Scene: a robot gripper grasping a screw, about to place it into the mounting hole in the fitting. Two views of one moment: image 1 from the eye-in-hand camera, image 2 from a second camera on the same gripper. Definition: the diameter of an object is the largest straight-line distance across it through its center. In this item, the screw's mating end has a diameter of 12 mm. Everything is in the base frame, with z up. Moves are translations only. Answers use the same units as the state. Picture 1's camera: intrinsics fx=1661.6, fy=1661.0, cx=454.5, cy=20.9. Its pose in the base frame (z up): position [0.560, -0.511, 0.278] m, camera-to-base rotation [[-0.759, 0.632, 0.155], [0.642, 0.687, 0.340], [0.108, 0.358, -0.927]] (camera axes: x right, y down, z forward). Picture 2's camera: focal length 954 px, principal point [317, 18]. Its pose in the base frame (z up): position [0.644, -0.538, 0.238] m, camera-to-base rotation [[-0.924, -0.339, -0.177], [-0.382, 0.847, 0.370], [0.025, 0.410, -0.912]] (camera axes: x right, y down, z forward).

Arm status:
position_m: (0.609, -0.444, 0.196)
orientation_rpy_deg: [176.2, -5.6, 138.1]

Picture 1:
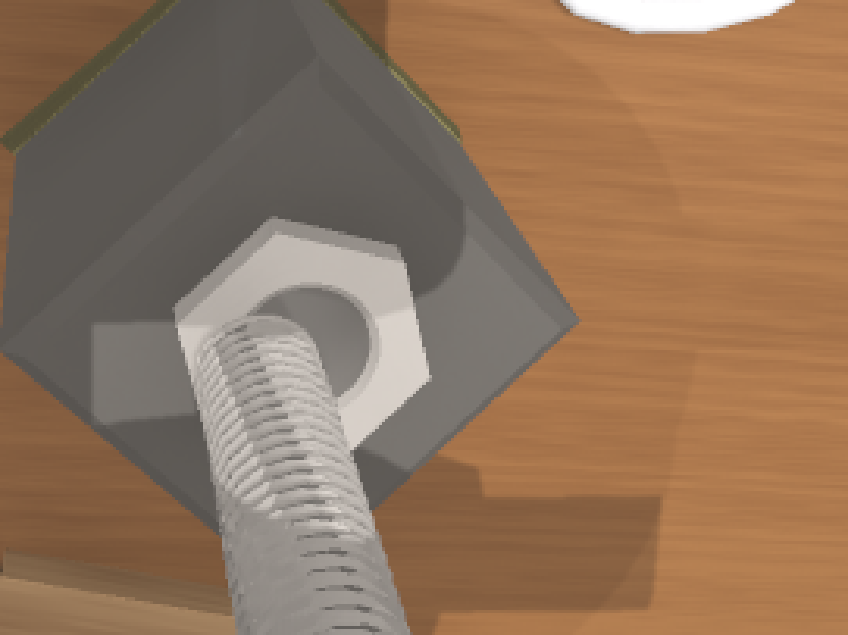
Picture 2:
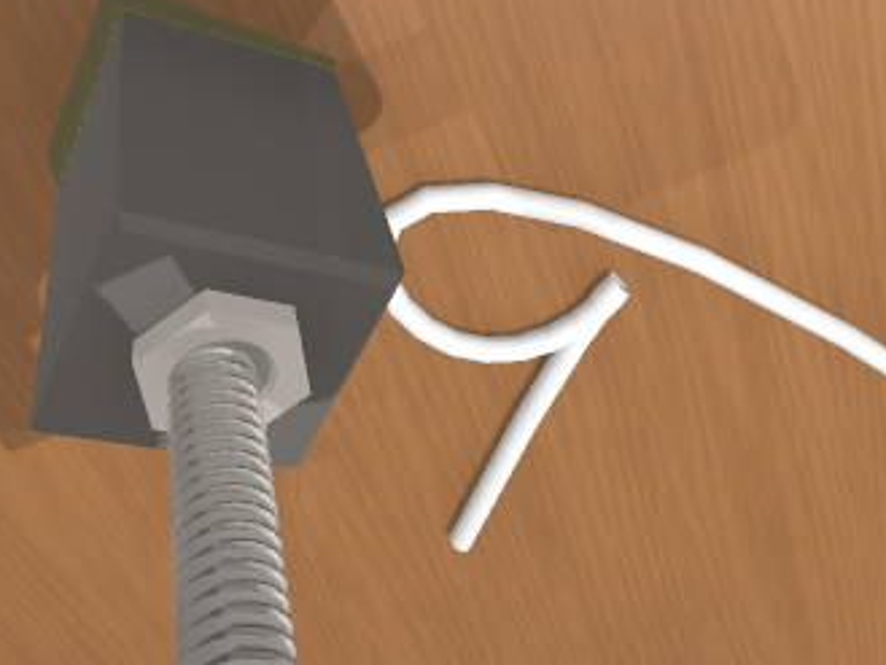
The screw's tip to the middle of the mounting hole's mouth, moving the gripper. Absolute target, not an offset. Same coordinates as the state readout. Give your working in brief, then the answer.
Now at (0.609, -0.444, 0.196)
Move by (-0.003, 0.004, -0.004)
x: 0.609 - 0.003 = 0.606
y: -0.444 + 0.004 = -0.440
z: 0.196 - 0.004 = 0.192
Answer: (0.606, -0.440, 0.192)

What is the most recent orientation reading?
[176.2, -5.6, 138.1]
